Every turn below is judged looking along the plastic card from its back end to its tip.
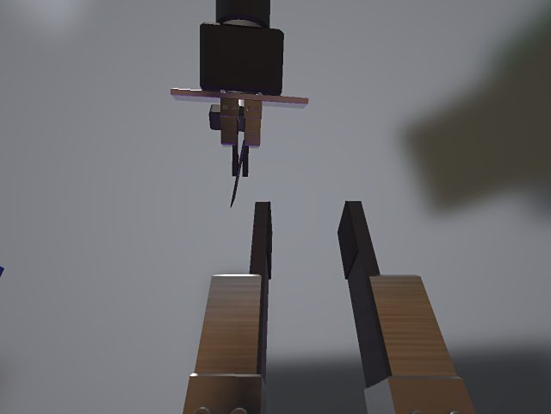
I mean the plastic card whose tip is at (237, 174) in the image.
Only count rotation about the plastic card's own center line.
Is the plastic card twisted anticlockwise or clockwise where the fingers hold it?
Anticlockwise
